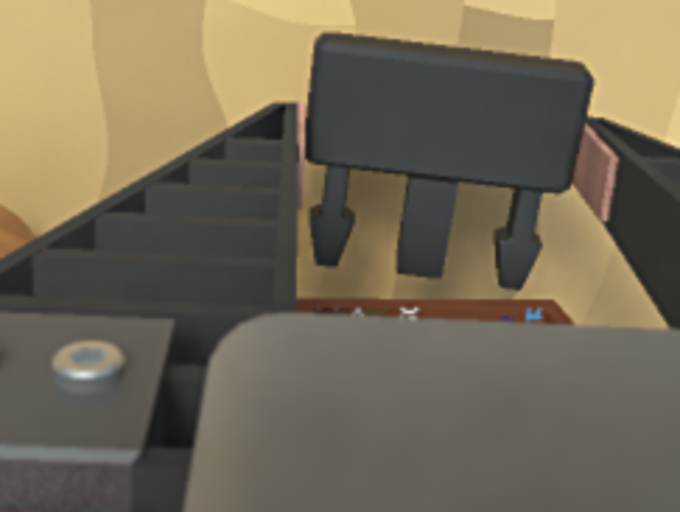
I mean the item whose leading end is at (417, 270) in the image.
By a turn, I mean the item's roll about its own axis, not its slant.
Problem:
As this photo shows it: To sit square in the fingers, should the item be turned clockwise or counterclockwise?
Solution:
counterclockwise
